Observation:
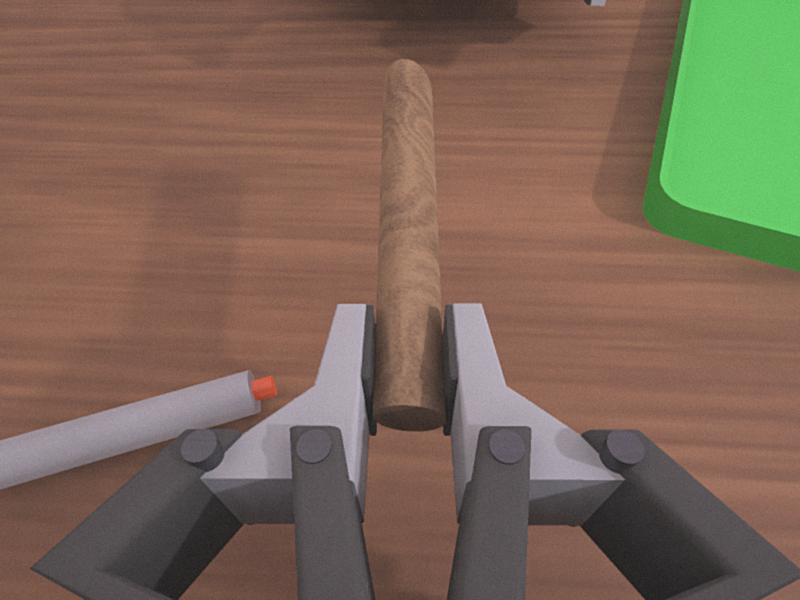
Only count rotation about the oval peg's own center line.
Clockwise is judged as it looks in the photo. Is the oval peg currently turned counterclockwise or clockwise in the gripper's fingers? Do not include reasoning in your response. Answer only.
counterclockwise

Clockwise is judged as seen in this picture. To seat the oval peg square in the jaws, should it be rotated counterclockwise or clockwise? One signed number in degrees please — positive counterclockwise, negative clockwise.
-13

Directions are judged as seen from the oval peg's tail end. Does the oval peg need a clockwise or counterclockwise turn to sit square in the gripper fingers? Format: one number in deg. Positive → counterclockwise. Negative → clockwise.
-13
